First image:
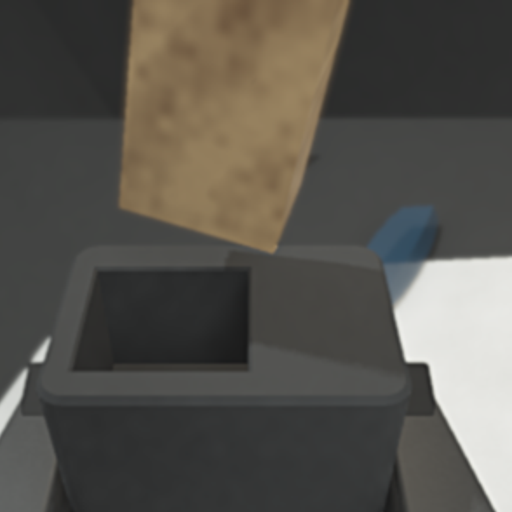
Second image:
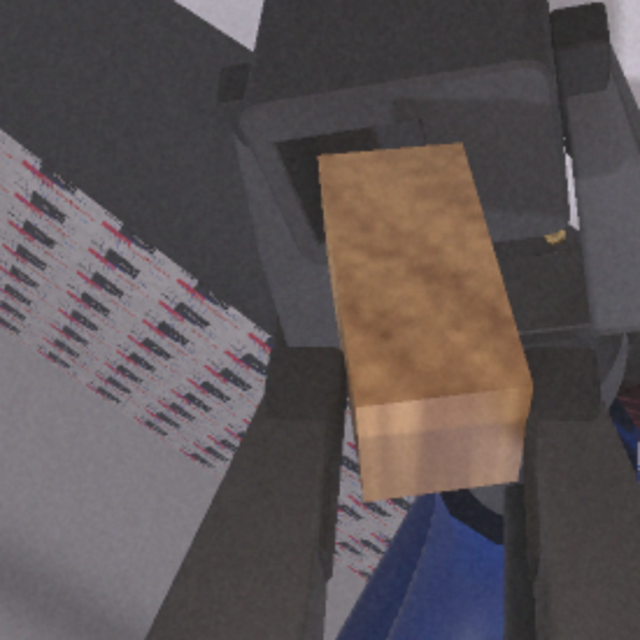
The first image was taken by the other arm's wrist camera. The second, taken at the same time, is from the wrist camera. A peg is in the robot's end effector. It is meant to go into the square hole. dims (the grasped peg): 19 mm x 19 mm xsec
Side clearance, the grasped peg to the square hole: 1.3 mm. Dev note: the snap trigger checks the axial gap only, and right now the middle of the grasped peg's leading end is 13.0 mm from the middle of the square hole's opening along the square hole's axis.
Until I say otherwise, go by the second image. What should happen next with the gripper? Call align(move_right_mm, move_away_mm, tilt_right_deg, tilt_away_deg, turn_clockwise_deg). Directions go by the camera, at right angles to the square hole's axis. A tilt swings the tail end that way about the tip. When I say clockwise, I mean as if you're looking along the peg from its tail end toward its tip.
align(-4.0, 9.5, -10, 3, -13)

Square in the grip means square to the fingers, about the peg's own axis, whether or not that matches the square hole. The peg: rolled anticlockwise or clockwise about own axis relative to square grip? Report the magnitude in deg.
clockwise, 2°

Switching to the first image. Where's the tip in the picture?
[216, 194]

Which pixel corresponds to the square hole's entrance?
[166, 314]

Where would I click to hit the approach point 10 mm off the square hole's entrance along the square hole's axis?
[160, 249]

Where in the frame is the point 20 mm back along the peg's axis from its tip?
[246, 24]

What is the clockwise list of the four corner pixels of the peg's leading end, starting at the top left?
[167, 144], [301, 183], [273, 253], [118, 207]

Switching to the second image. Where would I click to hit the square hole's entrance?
[365, 188]

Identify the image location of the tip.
[391, 205]

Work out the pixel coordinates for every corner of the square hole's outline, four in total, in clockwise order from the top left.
[274, 144], [418, 121], [448, 228], [319, 246]

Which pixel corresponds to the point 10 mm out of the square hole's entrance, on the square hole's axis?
[361, 235]

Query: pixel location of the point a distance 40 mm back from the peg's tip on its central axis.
[441, 440]

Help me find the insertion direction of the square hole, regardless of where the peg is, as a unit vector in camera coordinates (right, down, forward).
[0.01, -0.83, 0.56]

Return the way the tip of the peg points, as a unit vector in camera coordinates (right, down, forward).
[-0.18, -0.79, 0.58]

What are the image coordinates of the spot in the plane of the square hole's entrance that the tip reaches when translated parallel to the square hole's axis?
[395, 142]

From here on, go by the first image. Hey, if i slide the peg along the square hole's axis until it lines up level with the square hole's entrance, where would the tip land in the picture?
[219, 280]

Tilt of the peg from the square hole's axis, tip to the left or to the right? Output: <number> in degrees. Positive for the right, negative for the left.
-11
